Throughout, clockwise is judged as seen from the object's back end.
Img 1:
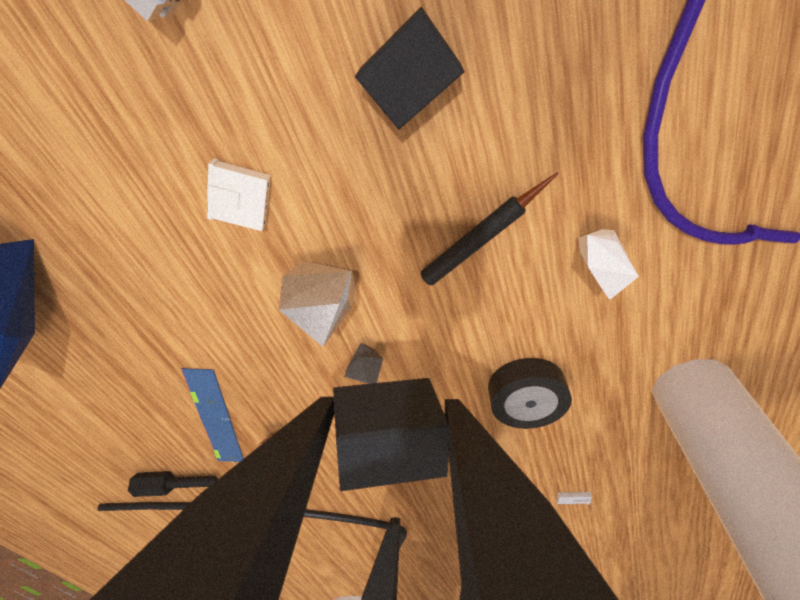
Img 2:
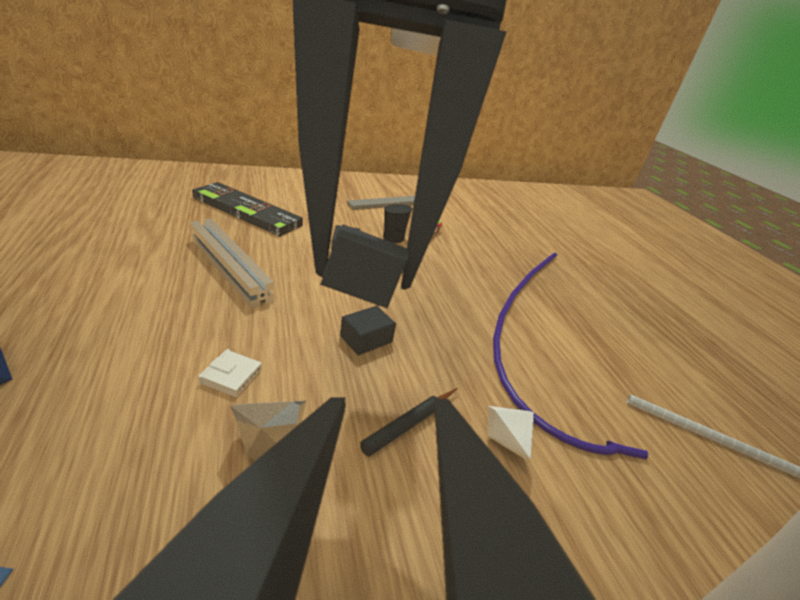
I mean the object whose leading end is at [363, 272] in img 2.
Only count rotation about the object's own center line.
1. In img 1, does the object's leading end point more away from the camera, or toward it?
Away
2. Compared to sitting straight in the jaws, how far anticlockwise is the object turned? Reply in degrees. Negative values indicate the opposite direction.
12
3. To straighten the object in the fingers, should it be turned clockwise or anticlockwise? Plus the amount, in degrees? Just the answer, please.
Clockwise, 12°
